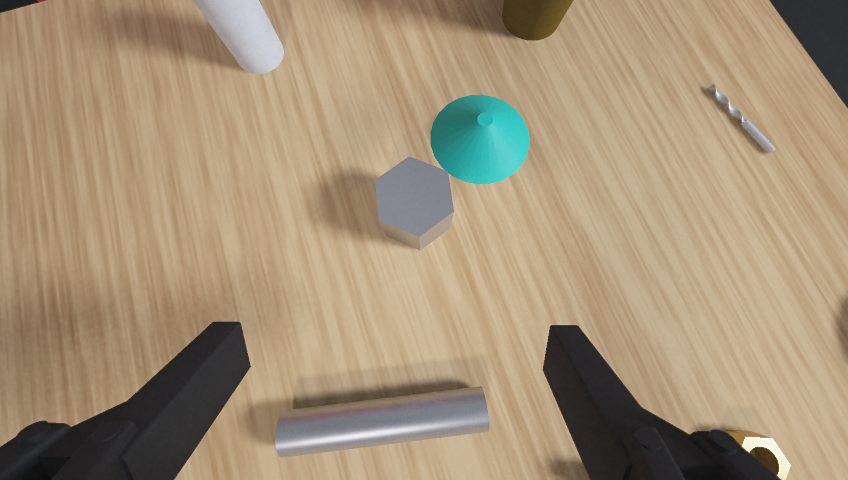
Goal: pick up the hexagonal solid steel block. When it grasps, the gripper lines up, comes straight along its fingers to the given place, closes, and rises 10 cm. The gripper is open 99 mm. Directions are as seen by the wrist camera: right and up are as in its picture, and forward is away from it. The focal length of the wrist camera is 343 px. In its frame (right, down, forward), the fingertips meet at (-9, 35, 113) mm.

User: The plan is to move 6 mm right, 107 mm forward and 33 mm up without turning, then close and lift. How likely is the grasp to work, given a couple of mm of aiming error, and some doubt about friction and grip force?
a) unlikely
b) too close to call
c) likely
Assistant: b

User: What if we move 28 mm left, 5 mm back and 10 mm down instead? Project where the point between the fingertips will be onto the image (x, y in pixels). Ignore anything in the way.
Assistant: (306, 383)

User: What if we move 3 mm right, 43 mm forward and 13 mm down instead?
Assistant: (410, 346)

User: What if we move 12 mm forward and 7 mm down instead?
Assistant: (398, 355)

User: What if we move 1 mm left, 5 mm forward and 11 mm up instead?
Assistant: (395, 310)

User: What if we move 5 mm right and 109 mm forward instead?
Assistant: (417, 294)

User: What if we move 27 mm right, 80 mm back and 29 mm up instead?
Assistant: (612, 311)
